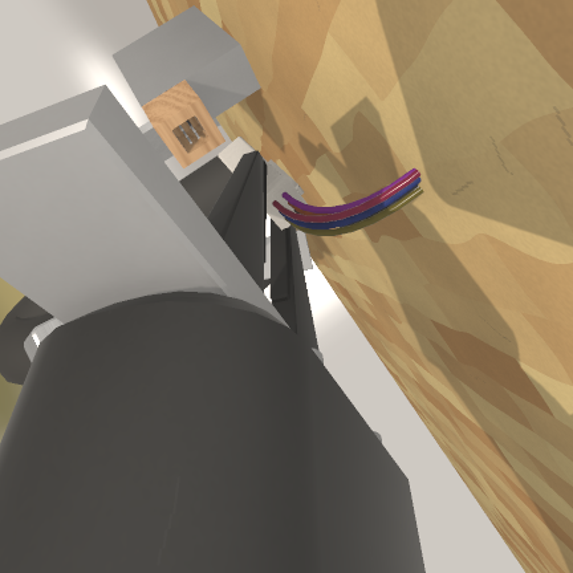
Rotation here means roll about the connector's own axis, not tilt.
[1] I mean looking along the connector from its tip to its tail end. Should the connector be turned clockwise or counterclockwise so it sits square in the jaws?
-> counterclockwise
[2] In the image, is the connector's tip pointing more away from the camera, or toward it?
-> away
